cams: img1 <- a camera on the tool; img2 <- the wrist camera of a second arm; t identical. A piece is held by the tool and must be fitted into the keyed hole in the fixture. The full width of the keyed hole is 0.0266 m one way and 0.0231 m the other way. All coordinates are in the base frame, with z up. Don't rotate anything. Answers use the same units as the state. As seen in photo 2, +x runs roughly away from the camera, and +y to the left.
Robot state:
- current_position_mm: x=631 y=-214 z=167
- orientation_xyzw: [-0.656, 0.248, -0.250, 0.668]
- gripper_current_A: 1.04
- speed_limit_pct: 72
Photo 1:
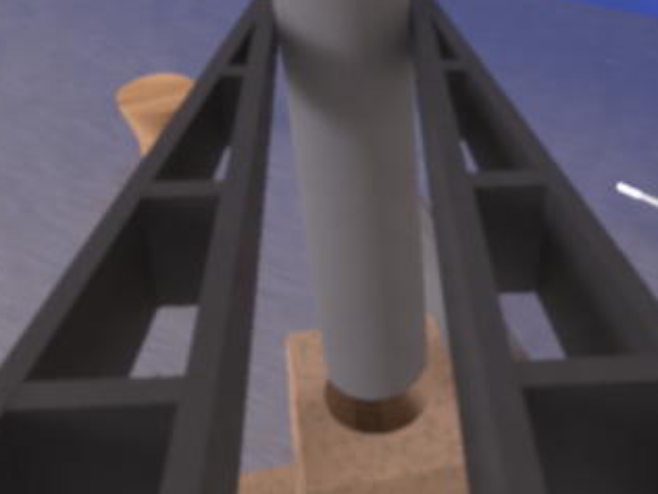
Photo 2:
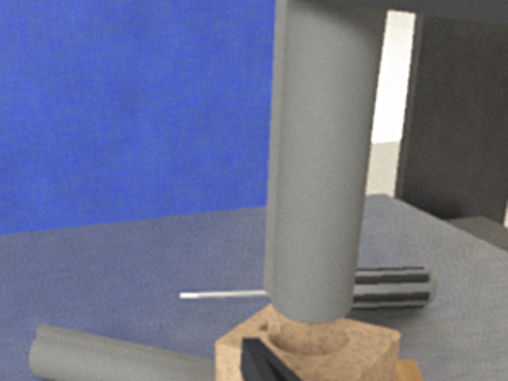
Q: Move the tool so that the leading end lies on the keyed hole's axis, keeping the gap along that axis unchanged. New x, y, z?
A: x=631 y=-214 z=167
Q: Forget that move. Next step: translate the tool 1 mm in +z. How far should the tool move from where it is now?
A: x=0 y=0 z=1
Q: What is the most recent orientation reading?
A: [-0.656, 0.248, -0.250, 0.668]
